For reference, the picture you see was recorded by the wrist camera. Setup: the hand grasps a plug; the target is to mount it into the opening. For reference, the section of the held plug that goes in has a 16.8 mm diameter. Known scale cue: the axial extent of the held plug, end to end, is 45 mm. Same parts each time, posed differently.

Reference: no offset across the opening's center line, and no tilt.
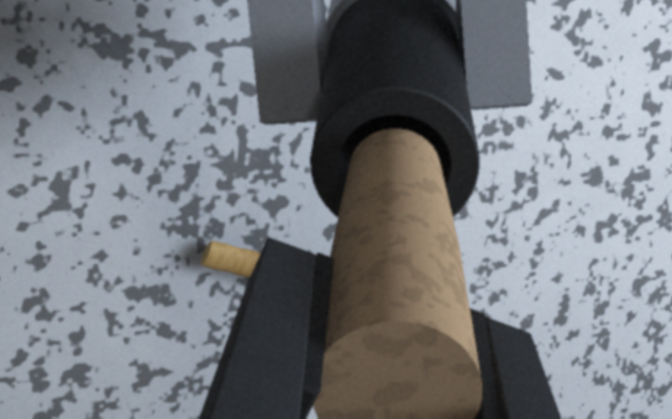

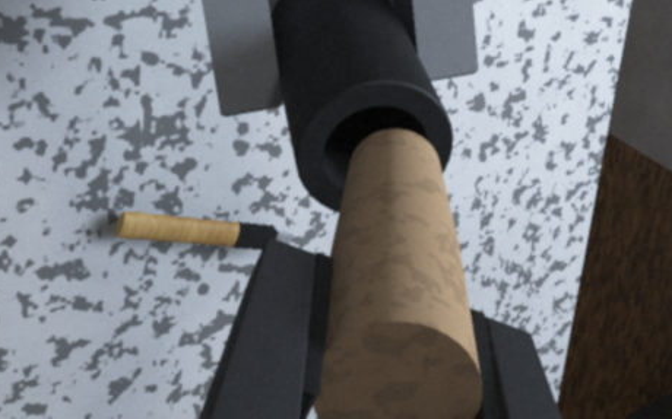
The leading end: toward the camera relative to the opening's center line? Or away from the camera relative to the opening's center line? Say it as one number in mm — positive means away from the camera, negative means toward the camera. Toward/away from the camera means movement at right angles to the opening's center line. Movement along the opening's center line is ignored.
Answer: -2.2
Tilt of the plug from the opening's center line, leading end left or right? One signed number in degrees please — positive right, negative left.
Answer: 10
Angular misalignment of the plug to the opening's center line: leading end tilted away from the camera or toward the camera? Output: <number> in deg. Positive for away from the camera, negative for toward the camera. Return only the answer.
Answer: 9
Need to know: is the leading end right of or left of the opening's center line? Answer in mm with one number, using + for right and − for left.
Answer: 1.8
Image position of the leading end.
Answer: (394,169)

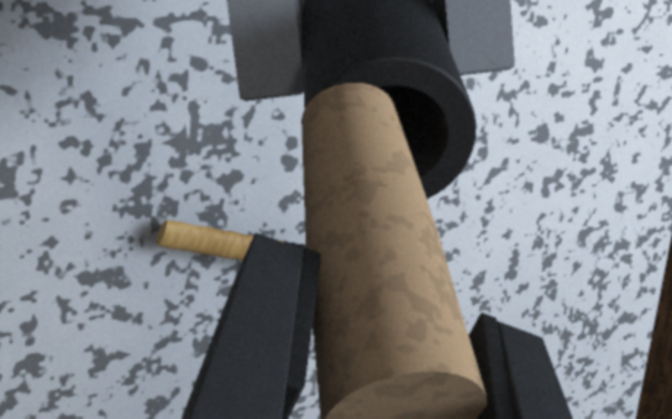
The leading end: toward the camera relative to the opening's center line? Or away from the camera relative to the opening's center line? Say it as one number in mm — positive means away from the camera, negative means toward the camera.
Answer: -5.6
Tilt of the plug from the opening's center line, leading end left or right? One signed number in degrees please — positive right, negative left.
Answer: -2
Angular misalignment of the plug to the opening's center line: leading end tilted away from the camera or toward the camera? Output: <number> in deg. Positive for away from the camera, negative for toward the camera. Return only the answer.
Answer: -16
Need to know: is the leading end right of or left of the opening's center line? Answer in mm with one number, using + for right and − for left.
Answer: -5.9
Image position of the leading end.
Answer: (348,118)

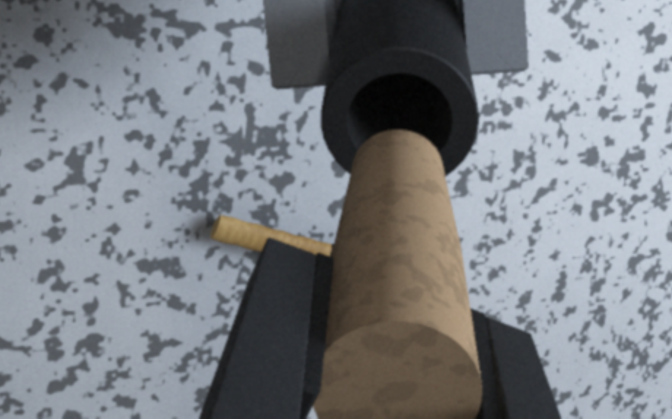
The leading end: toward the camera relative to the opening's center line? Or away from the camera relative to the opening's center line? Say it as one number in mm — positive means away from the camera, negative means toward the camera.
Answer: 2.2
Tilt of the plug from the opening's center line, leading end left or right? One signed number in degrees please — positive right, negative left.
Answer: 1
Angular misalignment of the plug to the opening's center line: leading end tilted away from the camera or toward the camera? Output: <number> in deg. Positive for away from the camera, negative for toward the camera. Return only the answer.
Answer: 0
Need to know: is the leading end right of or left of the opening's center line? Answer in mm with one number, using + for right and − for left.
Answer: -0.5
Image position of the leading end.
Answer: (397,170)

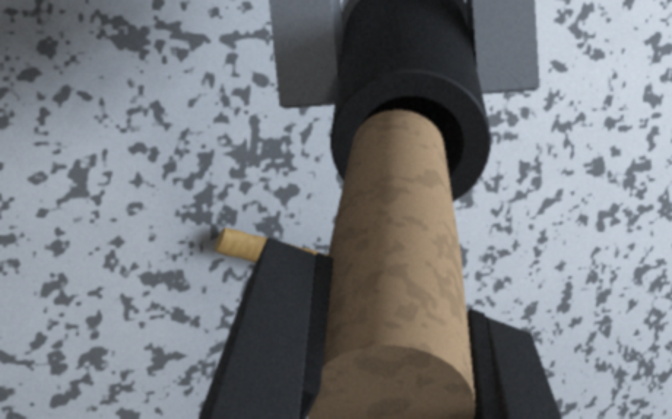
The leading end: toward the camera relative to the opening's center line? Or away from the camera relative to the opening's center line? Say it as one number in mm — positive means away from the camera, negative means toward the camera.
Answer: -4.4
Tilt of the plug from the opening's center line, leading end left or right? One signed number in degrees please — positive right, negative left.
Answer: 2
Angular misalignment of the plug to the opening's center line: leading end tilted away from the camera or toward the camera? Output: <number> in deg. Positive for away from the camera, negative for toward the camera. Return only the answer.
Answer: -7
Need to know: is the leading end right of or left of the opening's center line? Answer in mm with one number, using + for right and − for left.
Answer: -2.0
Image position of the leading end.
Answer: (398,148)

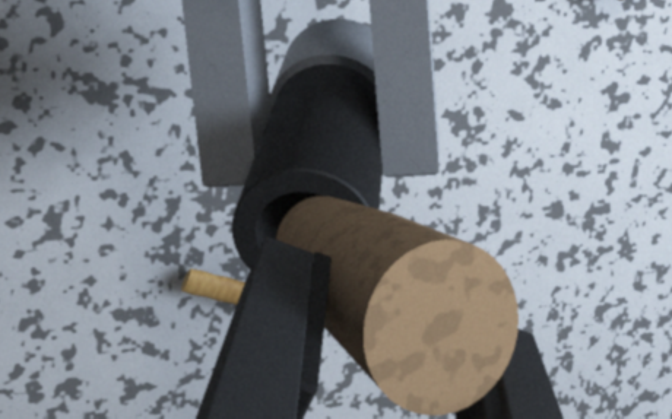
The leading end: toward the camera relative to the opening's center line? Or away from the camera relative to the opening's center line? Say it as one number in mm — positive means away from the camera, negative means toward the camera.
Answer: -13.8
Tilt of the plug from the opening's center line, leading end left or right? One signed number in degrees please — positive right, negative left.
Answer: -18
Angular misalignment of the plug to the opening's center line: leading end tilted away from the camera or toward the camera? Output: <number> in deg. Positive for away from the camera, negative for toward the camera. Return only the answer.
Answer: 27
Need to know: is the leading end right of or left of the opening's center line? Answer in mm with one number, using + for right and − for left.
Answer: 2.9
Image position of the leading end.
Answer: (320,242)
